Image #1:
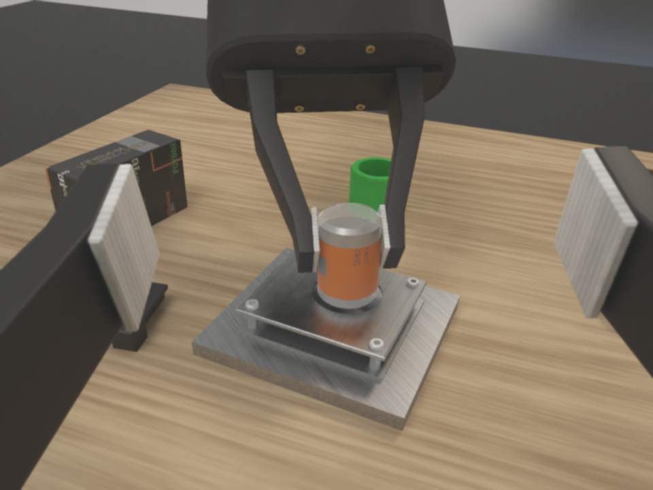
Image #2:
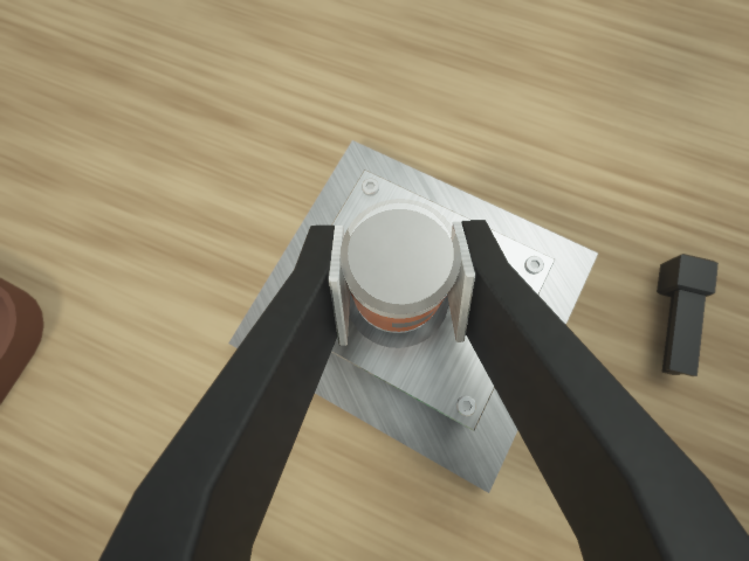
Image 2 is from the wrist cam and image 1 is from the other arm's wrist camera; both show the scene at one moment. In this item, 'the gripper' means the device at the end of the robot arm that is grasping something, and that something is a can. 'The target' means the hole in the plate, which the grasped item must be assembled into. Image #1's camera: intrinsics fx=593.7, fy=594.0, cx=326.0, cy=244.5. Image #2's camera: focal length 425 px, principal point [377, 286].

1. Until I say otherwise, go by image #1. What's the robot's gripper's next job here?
It's lined up and straight, so push it straight in.
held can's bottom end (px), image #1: [347, 293]
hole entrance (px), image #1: [347, 291]
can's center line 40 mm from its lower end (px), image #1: [349, 218]
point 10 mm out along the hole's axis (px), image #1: [348, 274]
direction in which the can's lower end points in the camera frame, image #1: [0.00, 0.86, 0.52]
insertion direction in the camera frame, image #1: [-0.03, 0.85, 0.53]
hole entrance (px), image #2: [397, 296]
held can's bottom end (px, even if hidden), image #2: [397, 290]
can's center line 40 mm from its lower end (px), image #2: [400, 254]
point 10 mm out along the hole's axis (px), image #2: [397, 289]
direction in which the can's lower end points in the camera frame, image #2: [0.03, 0.22, 0.98]
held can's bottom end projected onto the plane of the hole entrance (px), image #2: [397, 290]
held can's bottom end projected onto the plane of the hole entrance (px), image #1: [347, 294]
